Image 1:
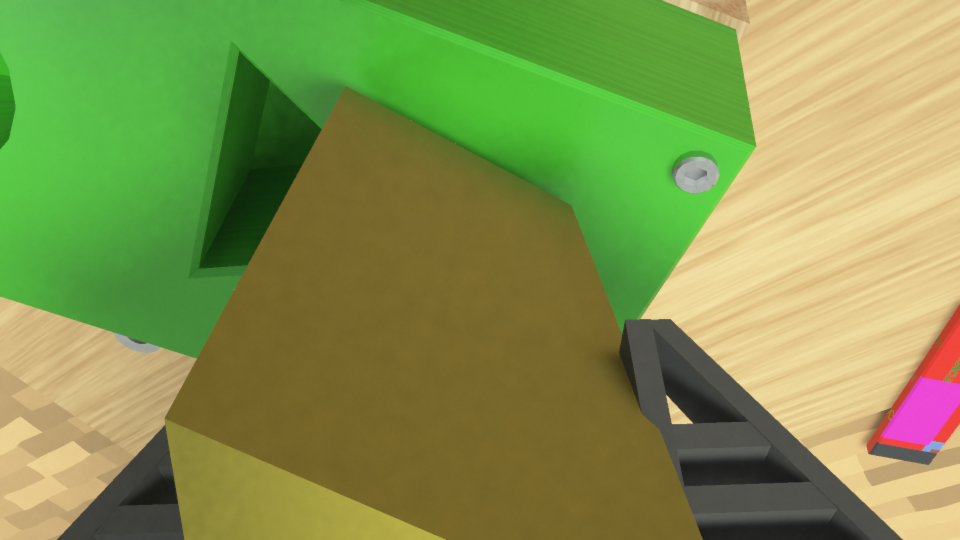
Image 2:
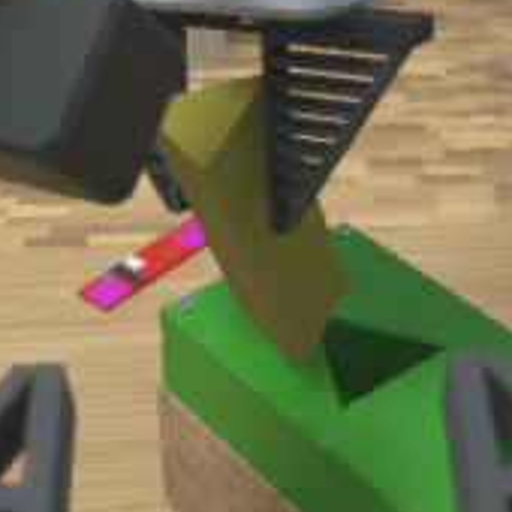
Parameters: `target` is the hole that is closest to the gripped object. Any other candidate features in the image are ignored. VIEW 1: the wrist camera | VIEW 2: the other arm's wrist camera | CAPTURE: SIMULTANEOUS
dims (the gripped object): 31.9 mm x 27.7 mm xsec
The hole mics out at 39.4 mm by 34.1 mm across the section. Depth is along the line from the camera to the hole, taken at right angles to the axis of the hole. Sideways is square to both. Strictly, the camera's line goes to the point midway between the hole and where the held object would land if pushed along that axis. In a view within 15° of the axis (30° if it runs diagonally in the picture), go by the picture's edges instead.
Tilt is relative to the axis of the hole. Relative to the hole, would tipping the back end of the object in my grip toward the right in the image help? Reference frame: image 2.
Yes
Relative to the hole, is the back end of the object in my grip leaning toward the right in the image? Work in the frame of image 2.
No
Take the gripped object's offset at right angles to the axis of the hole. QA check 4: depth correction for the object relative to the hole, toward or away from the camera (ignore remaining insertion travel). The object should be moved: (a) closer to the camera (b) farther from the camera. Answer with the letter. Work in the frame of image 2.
a
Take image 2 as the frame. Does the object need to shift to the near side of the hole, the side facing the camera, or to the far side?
near
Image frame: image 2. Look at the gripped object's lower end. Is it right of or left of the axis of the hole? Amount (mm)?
left, 20.1 mm
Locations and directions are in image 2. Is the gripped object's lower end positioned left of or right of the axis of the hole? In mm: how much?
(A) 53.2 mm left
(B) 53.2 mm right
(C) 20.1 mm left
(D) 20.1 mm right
C
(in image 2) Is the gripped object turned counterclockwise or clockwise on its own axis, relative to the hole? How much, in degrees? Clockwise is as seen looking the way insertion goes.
counterclockwise, 21°
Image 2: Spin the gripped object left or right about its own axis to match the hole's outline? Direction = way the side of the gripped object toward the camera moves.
left
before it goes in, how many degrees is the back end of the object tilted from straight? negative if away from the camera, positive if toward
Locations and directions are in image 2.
+14°
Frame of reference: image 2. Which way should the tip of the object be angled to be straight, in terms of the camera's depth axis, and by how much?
Toward the camera, 14°
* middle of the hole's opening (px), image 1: [294, 202]
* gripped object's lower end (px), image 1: [427, 209]
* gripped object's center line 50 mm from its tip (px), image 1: [413, 408]
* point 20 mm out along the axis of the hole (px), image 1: [250, 301]
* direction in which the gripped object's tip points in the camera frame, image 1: [-0.03, -0.37, 0.93]
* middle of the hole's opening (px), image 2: [366, 353]
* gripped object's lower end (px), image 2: [295, 321]
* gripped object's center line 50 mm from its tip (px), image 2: [240, 198]
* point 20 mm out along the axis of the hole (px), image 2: [372, 295]
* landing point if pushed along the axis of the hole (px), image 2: [294, 338]
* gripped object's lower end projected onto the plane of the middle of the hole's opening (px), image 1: [434, 181]
